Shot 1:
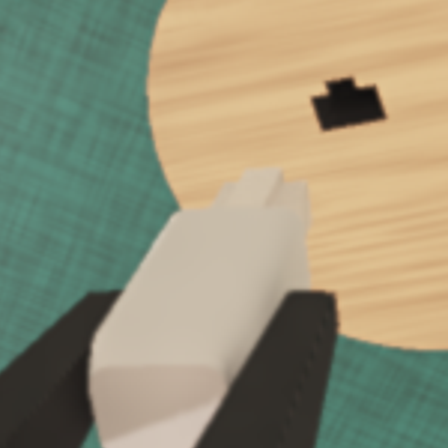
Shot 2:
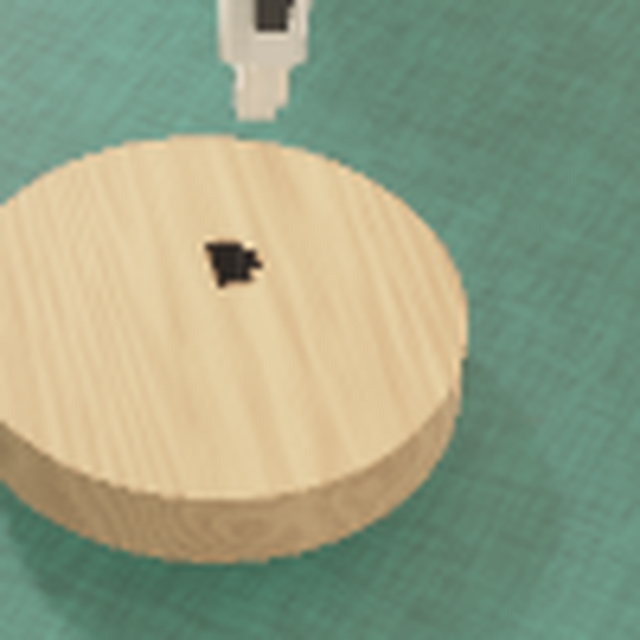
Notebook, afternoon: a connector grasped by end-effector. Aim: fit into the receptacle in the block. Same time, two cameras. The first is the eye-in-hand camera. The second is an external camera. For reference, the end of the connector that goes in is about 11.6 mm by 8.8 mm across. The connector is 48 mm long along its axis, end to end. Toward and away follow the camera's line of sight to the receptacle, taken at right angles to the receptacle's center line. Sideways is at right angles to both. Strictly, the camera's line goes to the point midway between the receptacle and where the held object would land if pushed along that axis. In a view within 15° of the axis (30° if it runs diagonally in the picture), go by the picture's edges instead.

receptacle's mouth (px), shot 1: (348, 108)
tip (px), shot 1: (269, 201)
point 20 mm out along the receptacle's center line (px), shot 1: (320, 162)
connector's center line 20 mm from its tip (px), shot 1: (232, 275)
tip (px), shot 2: (253, 97)
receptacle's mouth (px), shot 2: (229, 262)
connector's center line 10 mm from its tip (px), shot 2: (257, 55)
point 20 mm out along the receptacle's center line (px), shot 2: (233, 182)
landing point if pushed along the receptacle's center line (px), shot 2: (244, 252)
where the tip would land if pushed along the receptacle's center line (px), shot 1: (330, 92)
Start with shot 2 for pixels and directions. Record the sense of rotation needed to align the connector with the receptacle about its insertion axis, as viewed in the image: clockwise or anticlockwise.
anticlockwise
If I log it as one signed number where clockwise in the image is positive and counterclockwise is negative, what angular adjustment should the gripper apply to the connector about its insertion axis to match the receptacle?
-12°
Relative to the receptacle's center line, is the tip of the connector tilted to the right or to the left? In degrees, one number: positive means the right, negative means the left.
-2
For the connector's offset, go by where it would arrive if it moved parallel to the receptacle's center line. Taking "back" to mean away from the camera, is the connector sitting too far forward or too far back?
too far back
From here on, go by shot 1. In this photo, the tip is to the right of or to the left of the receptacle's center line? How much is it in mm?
4 mm left
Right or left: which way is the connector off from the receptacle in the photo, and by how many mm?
Left, 4 mm
